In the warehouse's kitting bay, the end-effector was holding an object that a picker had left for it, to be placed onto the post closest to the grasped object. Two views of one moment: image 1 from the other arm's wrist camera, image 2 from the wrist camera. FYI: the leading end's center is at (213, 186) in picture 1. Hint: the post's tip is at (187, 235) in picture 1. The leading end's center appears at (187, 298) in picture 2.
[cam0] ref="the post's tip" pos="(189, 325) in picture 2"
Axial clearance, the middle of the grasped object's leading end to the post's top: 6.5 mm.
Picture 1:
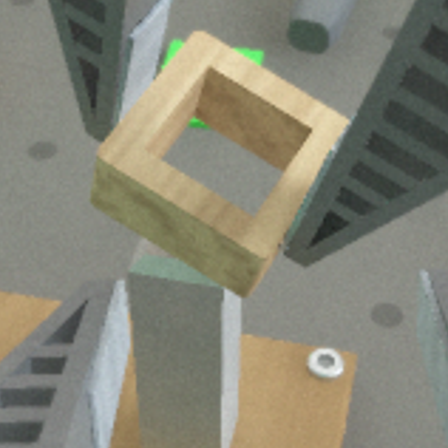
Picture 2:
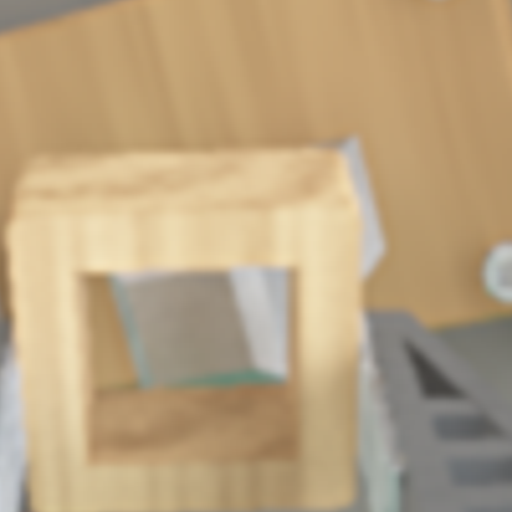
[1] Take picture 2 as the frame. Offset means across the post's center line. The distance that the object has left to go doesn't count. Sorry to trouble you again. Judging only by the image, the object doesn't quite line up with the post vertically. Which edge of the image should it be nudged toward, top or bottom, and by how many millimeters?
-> Bottom, 4.3 mm
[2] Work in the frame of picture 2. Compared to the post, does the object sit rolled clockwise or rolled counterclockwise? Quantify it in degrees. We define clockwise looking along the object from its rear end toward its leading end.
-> clockwise, 16°
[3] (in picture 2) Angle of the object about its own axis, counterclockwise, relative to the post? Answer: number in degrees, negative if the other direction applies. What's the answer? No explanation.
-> -16
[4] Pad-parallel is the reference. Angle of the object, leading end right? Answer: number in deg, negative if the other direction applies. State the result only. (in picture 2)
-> 0
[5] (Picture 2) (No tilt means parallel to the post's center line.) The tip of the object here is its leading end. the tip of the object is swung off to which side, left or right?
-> left
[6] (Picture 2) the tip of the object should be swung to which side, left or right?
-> right
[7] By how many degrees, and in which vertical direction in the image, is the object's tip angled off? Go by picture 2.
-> 10° up
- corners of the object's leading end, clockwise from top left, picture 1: (183, 81), (331, 171), (246, 302), (85, 203)
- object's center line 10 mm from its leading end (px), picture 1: (227, 147)
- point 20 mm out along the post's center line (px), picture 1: (184, 122)
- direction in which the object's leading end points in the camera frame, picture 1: [-0.24, 0.44, 0.87]
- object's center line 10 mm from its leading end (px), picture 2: (189, 355)
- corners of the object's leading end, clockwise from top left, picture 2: (20, 156), (344, 147), (339, 427), (42, 437)
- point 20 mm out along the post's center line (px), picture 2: (111, 400)
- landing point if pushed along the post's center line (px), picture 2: (209, 278)
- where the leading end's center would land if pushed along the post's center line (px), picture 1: (213, 221)
